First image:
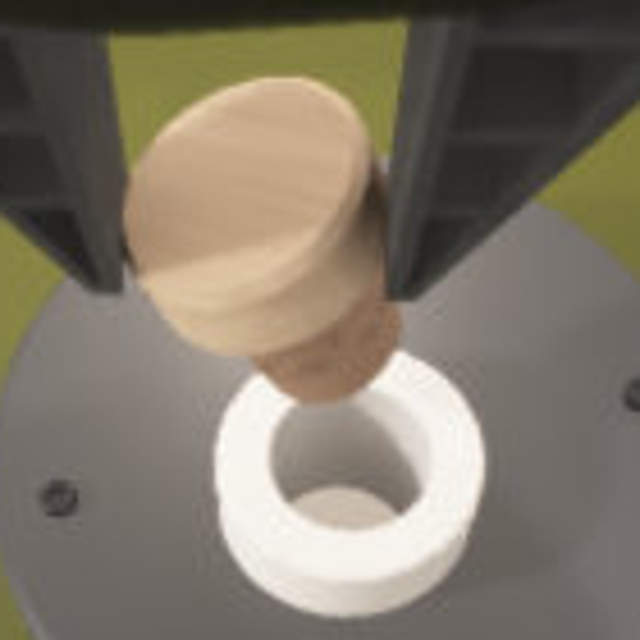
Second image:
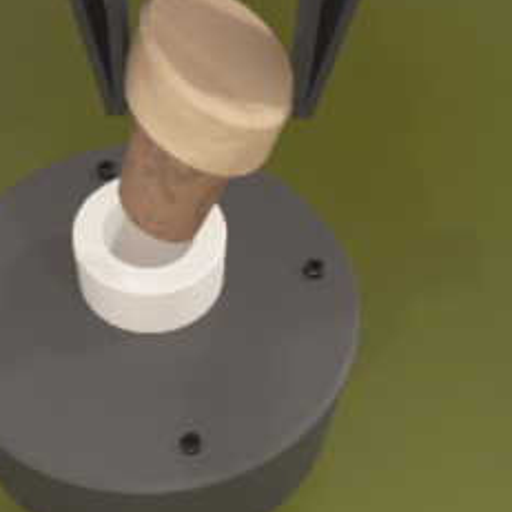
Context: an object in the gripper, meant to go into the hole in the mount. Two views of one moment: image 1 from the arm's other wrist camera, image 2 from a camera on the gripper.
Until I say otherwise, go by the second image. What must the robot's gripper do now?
Tilt the object's top 22 degrees left, pivoting on its bottom. Move the object 2.1 mm left and 7.0 mm farther from the camera. Then push it straight in.
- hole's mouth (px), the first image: [350, 456]
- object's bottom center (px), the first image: [330, 338]
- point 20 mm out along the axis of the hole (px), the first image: [363, 346]
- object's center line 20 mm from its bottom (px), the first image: [252, 212]
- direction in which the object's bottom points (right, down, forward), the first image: [0.39, 0.32, 0.87]
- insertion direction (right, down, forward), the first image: [0.02, 0.33, 0.94]
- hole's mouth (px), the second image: [149, 230]
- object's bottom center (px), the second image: [160, 205]
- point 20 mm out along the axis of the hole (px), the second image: [142, 112]
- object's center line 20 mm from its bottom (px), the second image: [211, 78]
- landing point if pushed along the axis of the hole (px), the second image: [162, 261]
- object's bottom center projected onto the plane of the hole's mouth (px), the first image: [325, 397]
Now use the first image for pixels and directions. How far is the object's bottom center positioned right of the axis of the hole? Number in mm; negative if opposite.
-3.1
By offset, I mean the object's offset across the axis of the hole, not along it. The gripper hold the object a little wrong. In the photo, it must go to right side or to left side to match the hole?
Right side
